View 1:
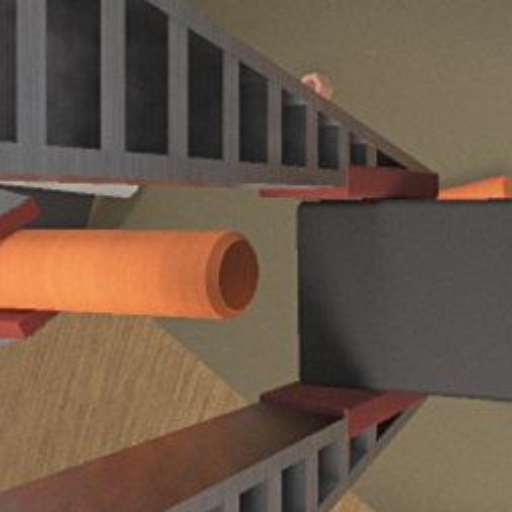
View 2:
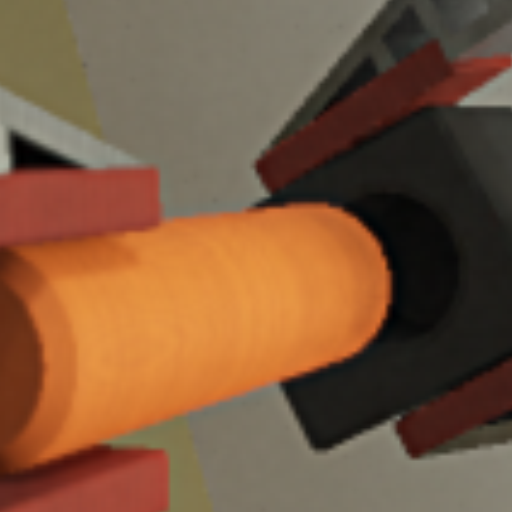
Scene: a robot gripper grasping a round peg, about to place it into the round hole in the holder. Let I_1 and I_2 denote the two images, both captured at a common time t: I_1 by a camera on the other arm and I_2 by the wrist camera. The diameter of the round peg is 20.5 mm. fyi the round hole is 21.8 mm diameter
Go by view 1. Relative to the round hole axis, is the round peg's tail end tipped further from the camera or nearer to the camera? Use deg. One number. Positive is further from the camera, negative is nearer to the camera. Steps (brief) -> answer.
Tip at (239, 275)
50 mm back along its center line: (68, 269)
If it were straight, that would be at (68, 269)
The difference has a component of 0.0 px further from the camera
At about 3.17 px/mm, that's 0.0 / 3.17 = 0.0 mm
Its tail end leans asin(0.0 / 50) = 0° that way
=> 0
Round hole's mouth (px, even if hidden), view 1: (335, 278)
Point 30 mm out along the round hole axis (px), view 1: (219, 274)
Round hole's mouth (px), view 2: (381, 268)
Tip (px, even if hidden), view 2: (318, 282)
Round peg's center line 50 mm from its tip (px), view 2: (140, 322)
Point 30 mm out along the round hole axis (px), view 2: (302, 286)
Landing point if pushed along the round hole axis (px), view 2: (381, 268)
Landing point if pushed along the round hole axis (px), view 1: (335, 278)
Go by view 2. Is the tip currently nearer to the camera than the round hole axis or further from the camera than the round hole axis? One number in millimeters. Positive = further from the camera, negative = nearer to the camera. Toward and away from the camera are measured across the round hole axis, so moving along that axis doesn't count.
0.0
